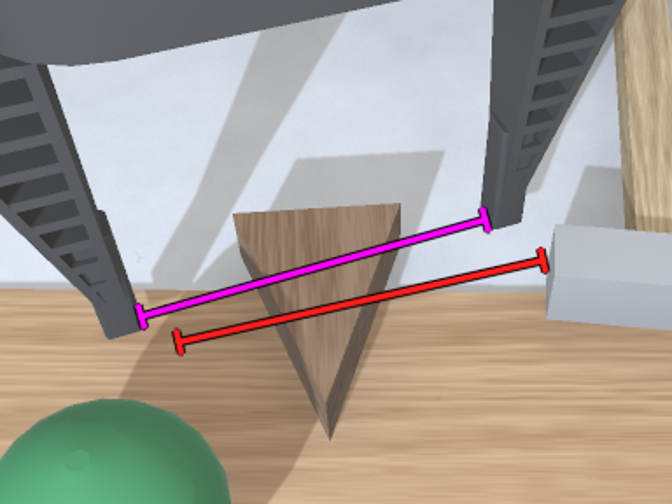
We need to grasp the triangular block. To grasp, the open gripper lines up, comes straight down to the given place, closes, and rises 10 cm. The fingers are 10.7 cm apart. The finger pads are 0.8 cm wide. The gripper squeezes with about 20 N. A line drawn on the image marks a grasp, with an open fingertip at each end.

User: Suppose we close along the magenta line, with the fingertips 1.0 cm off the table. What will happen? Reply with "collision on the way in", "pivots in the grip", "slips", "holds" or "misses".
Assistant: holds
